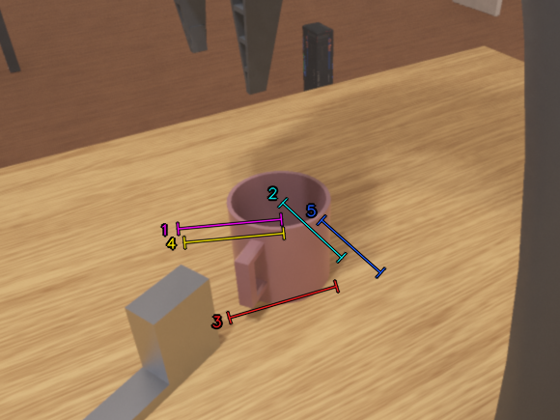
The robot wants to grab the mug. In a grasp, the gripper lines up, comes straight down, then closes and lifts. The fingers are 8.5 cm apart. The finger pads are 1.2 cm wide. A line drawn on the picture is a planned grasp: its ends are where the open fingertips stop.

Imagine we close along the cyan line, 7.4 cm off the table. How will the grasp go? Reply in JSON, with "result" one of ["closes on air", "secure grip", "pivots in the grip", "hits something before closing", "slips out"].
{"result": "secure grip"}
